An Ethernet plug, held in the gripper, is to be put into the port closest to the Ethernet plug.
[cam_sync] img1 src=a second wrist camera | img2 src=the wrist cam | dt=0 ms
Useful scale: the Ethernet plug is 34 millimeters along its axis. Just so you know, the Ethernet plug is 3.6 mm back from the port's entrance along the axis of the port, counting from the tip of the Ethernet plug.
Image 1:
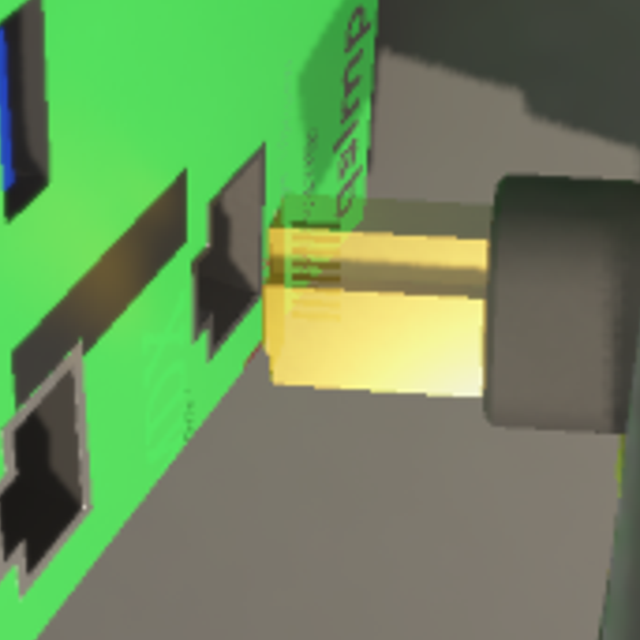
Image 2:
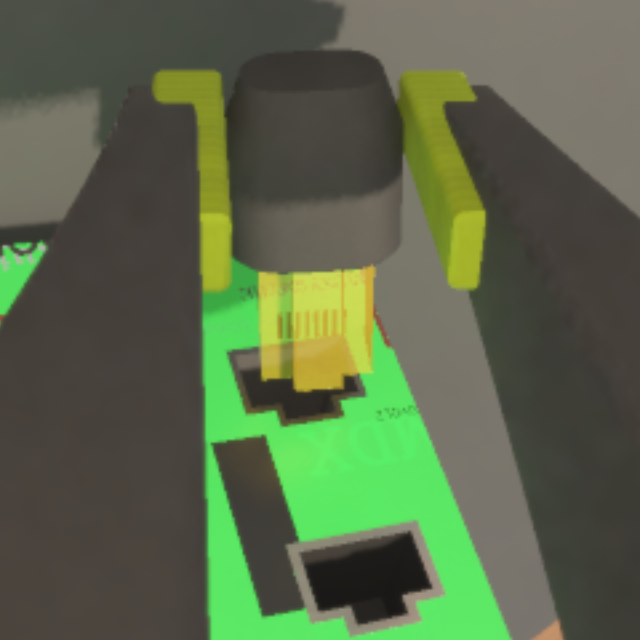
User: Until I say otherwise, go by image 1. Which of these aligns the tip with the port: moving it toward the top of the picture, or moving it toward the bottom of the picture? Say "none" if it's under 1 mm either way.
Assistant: up

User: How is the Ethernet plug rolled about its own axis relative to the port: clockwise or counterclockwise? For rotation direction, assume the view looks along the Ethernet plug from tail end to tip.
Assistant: clockwise

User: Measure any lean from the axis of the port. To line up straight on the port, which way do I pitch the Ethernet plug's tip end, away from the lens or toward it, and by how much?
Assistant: Away from the lens, 10°

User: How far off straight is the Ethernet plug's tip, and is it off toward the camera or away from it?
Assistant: 10°, toward the camera

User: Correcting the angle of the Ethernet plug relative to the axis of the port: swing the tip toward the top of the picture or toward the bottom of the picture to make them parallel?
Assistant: up

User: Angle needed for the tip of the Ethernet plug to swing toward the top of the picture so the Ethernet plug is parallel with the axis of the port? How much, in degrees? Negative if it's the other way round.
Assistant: 14
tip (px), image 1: (276, 287)
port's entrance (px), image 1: (235, 252)
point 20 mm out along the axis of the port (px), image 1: (502, 335)
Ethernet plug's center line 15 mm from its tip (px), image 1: (491, 300)
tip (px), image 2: (314, 358)
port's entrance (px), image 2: (296, 373)
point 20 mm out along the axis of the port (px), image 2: (325, 253)
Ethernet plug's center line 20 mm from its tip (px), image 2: (313, 200)
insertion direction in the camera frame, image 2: [-0.08, 0.76, 0.65]
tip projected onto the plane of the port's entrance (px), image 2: (309, 378)
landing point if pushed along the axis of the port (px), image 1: (229, 272)

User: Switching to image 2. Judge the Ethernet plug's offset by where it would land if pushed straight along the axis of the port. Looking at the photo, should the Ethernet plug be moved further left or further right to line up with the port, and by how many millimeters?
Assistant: Further left, 1 mm

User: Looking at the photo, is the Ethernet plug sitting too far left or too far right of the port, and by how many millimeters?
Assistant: Too far right, 1 mm
